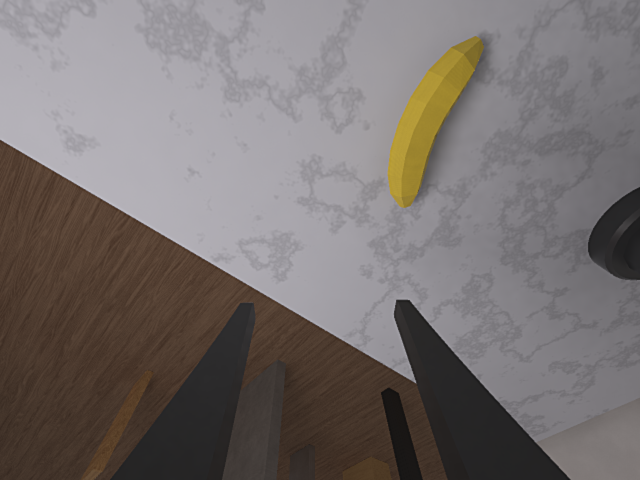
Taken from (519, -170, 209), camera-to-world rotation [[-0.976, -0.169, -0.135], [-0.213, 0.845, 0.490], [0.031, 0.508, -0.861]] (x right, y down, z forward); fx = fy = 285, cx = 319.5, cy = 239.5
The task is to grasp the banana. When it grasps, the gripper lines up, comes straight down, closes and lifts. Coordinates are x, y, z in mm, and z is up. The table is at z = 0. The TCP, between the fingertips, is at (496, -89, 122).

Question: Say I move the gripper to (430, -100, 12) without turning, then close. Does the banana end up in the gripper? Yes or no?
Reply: No

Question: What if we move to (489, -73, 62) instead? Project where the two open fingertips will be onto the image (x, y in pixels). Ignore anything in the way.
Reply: (279, 260) and (371, 258)

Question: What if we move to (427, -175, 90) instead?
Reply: (466, 115) and (609, 116)

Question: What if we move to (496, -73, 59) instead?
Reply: (268, 255) and (360, 254)

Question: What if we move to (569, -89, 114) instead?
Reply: (75, 270) and (221, 267)
